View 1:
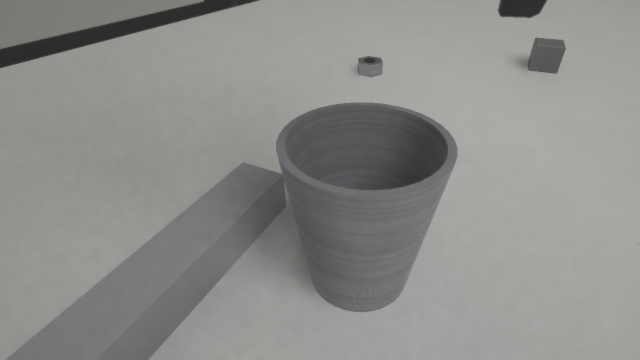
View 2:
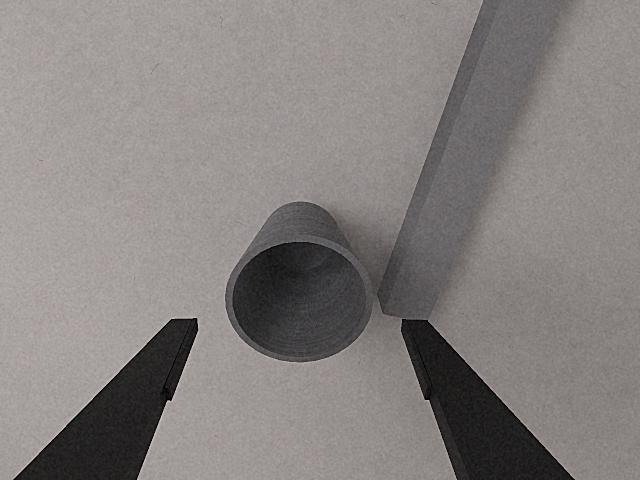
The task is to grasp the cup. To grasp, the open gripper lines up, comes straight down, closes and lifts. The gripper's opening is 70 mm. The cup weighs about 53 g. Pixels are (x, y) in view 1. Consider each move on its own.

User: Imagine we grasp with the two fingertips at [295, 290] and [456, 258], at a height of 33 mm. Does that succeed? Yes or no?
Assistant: No

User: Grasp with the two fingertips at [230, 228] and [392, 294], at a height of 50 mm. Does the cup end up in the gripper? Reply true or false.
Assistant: false
